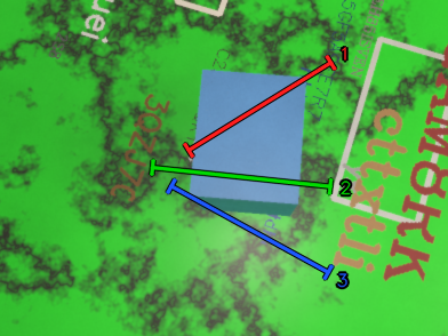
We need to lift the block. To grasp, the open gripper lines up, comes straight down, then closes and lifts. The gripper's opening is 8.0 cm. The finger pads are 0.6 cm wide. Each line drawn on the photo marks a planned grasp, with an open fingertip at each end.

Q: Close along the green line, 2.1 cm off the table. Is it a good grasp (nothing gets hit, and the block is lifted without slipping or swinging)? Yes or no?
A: Yes
